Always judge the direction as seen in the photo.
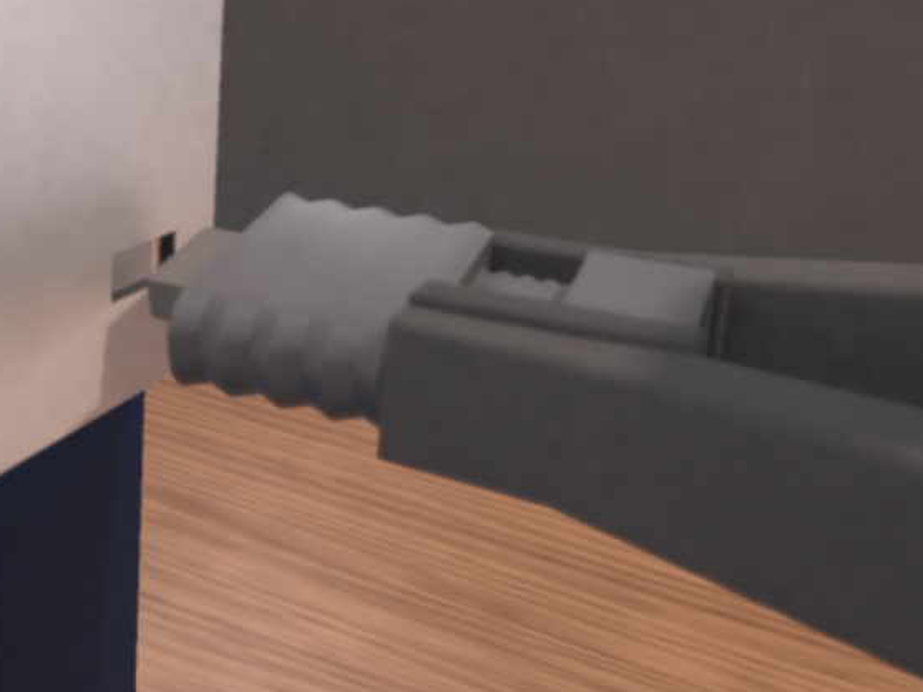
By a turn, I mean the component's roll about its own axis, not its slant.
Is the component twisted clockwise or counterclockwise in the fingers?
Counterclockwise

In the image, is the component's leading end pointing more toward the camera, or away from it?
Away
